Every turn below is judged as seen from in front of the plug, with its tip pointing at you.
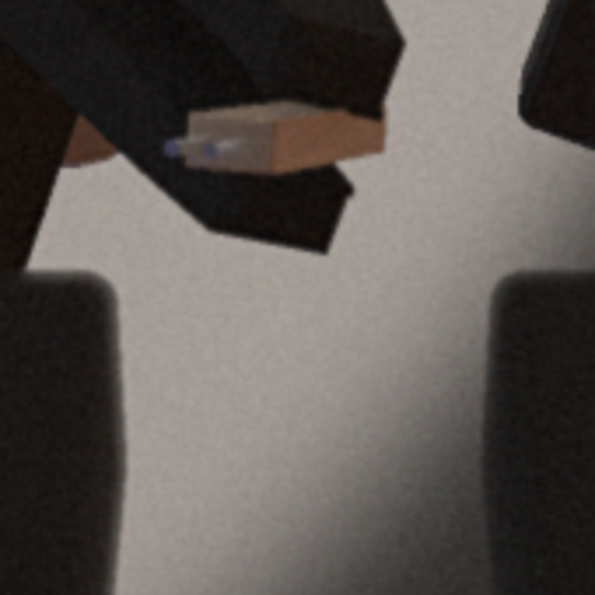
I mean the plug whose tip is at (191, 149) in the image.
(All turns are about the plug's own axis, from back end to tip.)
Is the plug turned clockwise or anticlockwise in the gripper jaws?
anticlockwise
